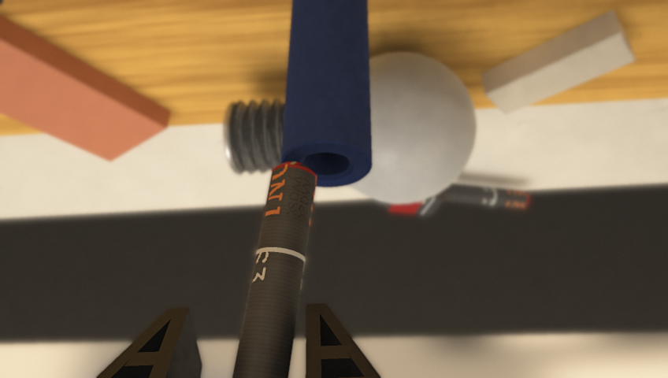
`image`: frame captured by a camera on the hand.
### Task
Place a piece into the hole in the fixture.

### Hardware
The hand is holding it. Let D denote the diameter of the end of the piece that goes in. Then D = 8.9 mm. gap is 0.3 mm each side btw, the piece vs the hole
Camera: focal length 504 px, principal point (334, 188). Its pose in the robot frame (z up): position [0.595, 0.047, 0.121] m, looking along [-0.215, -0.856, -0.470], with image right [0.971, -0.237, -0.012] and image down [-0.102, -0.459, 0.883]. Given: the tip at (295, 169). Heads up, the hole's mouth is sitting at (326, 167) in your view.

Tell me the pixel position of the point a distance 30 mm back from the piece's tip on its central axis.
(269, 324)
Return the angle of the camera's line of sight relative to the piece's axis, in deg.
60.7°
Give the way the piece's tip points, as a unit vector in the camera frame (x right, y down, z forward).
[0.11, -0.88, 0.47]
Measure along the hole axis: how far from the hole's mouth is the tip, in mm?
3 mm
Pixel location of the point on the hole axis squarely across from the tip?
(326, 178)
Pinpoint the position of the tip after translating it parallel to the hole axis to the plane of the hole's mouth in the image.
(295, 158)
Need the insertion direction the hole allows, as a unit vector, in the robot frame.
[0.00, 0.00, -1.00]
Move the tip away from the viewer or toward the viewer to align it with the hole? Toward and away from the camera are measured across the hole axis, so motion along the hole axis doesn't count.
away
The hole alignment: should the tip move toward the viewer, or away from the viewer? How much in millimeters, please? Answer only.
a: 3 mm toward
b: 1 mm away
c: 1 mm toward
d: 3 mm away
d
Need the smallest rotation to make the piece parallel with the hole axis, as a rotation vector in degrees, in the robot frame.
[1, 5, 0]
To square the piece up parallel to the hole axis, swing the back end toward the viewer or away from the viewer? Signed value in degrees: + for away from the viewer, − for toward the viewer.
-0.4
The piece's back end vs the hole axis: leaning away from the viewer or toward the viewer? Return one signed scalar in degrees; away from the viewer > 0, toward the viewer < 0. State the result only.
0.4
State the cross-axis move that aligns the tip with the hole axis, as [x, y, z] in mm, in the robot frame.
[5.0, -4.6, 0.0]
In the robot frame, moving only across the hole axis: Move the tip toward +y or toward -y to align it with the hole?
-y
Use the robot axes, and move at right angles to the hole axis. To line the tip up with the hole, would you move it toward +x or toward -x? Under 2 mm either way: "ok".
+x
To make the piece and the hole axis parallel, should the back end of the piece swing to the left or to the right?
right
